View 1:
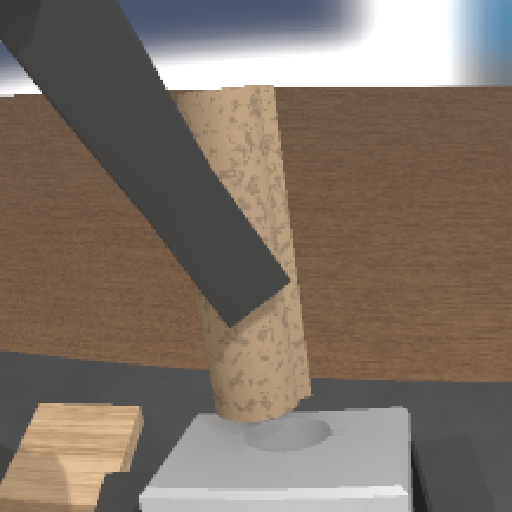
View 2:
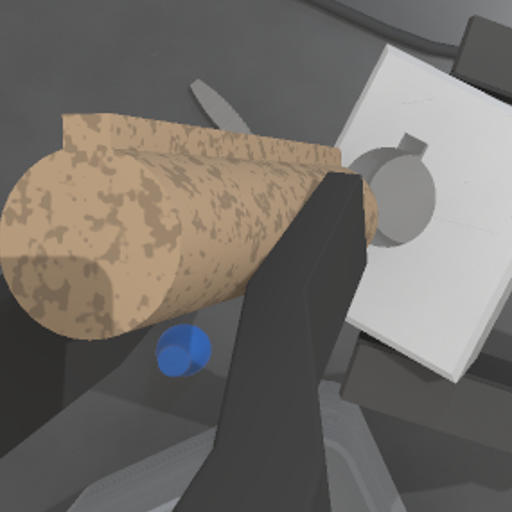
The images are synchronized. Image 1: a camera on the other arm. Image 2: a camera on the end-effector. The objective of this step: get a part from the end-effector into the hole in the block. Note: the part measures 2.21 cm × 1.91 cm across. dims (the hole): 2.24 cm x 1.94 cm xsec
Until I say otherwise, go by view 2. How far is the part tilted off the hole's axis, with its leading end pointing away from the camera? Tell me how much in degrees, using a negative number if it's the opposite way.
1
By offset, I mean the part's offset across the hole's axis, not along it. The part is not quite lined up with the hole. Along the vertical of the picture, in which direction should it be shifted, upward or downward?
Upward
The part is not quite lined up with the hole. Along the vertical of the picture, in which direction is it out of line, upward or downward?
Downward
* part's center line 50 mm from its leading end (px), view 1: (227, 190)
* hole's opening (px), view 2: (386, 197)
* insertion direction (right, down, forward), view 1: [0.09, 0.99, 0.06]
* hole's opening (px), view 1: (287, 433)
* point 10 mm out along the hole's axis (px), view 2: (371, 195)
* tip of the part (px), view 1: (257, 405)
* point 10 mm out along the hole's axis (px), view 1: (283, 391)
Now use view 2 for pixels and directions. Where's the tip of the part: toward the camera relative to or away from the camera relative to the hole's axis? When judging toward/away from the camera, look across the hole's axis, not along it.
away
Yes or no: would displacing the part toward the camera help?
Yes
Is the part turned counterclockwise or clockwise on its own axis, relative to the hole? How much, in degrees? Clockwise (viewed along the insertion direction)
counterclockwise, 28°
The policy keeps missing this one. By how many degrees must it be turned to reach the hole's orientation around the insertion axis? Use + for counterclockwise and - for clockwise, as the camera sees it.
-28°
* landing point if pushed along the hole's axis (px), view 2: (336, 215)
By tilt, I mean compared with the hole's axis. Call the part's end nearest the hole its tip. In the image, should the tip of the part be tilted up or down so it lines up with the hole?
down
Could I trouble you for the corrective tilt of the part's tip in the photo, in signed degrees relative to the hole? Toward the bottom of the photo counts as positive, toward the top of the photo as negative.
+2°
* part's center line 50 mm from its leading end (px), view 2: (198, 230)
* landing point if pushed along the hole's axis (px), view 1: (259, 422)
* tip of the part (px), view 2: (329, 215)
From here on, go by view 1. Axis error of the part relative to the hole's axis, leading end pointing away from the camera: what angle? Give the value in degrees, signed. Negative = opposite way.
1
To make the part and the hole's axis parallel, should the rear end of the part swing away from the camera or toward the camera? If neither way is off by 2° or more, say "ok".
ok
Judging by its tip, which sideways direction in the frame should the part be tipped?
Left
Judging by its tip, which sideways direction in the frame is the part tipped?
Right
